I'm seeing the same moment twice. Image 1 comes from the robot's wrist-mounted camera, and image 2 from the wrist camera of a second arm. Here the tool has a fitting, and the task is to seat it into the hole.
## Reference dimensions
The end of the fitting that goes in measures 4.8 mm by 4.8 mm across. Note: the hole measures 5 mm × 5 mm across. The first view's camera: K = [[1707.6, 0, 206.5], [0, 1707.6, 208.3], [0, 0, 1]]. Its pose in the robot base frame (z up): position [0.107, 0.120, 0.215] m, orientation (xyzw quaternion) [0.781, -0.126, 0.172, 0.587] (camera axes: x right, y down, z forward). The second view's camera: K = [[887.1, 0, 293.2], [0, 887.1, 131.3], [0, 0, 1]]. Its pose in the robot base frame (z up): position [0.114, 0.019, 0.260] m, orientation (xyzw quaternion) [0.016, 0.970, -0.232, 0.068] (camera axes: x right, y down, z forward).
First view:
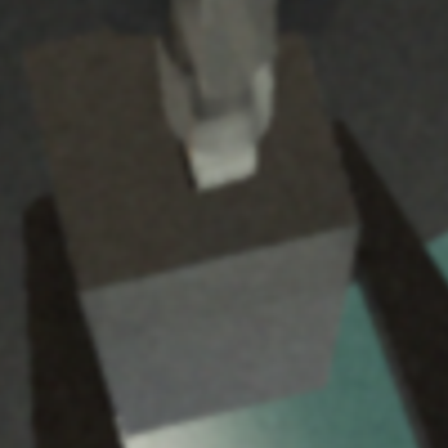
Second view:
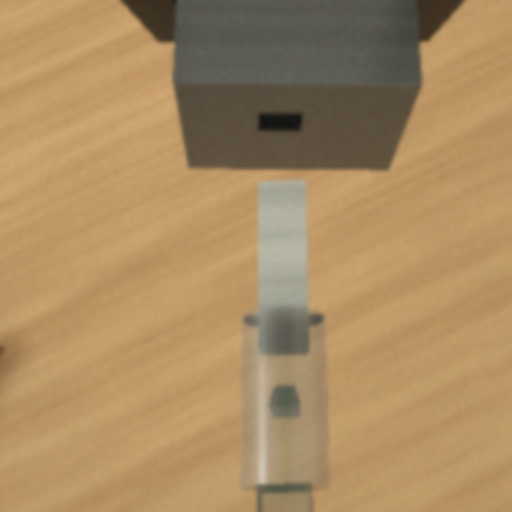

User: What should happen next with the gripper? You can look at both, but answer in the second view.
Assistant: Tilt the fitting's rear end 2.4° further from the camera, pivoting on its tip. Roll it 2.8° clockwise, as seen from its rear end. Move the fitting 3.6 mm further from the camera. Then slide it straight in.
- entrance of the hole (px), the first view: (211, 157)
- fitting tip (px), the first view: (218, 156)
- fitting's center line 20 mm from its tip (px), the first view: (216, 70)
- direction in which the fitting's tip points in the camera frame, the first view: [0.01, 0.29, 0.96]
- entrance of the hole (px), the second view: (280, 122)
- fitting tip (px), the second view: (282, 189)
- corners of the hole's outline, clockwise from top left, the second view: (257, 112), (303, 112), (301, 131), (257, 130)
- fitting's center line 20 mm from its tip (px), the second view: (284, 384)
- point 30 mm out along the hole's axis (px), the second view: (280, 397)
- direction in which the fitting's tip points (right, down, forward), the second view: [-0.01, -0.90, 0.44]
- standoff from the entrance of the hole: 9.4 mm
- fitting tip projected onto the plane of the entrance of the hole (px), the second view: (282, 108)
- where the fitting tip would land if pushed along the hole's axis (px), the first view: (219, 193)
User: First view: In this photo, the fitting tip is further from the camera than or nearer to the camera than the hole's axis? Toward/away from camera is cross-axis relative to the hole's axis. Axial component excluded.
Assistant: nearer
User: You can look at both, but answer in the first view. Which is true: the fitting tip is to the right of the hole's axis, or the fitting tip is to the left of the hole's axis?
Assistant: right
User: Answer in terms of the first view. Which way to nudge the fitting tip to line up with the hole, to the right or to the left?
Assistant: left
